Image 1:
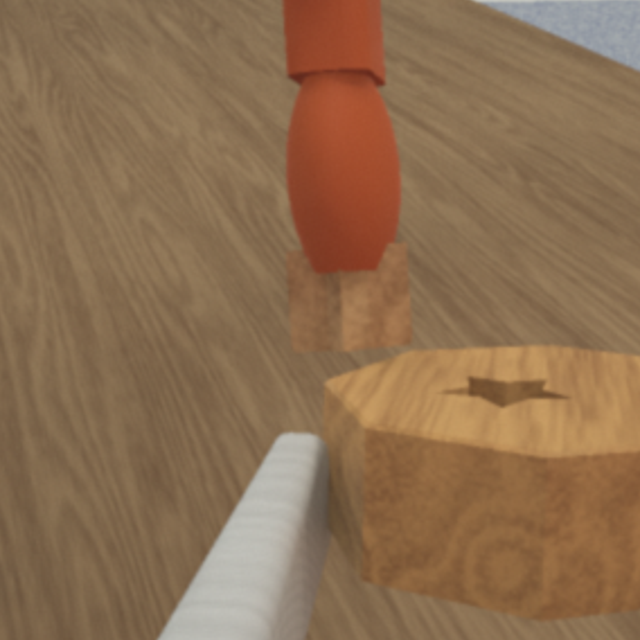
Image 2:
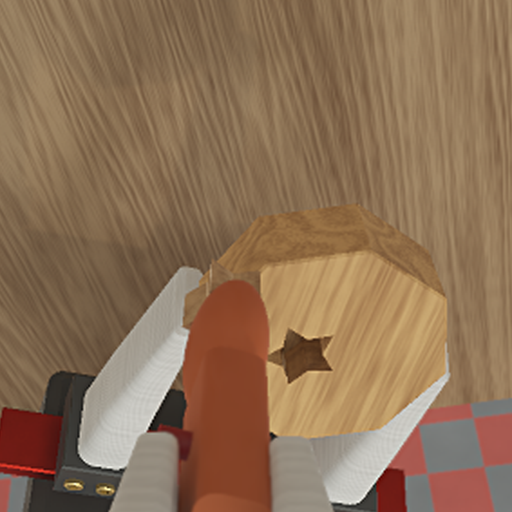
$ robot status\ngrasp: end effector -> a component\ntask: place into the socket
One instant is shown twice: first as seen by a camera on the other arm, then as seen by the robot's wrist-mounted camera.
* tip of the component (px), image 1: (355, 347)
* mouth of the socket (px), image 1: (505, 390)
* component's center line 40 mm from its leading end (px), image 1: (334, 20)
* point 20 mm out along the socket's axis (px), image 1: (511, 209)
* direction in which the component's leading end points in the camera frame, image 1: [0.07, 1.00, -0.05]
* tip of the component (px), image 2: (226, 291)
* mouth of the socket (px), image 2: (300, 355)
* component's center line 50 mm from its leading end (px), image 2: (223, 466)
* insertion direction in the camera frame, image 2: [-0.04, -0.57, 0.82]
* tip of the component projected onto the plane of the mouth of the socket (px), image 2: (226, 287)
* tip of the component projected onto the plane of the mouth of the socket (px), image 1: (355, 358)

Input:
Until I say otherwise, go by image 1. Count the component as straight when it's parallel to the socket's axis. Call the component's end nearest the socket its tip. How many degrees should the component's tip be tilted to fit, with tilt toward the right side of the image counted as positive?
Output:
-5°

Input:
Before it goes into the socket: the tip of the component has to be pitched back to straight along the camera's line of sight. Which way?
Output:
Away from the lens

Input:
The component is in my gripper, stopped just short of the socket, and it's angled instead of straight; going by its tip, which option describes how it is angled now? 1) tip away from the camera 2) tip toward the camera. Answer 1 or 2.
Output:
2

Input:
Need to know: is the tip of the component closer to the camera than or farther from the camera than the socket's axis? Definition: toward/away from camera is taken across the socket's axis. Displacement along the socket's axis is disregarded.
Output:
farther

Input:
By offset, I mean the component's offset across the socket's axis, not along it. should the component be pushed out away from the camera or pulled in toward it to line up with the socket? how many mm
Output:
pulled in toward the camera, 14.9 mm

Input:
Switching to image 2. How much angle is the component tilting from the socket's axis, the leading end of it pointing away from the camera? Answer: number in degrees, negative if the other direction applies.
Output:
9

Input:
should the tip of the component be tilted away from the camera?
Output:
no
